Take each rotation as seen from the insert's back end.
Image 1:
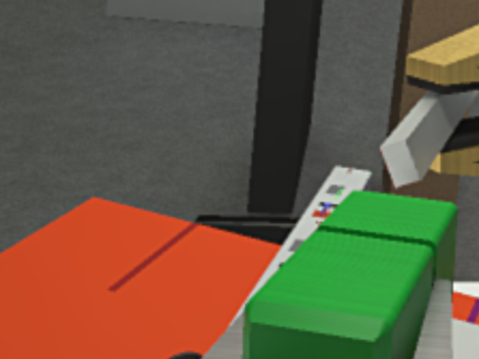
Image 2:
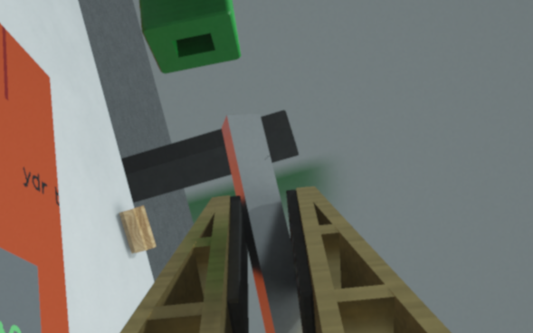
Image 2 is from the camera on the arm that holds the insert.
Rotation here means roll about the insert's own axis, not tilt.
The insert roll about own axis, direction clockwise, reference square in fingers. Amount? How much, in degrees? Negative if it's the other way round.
+21
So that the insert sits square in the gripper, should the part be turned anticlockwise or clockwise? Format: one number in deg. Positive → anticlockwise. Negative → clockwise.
+21
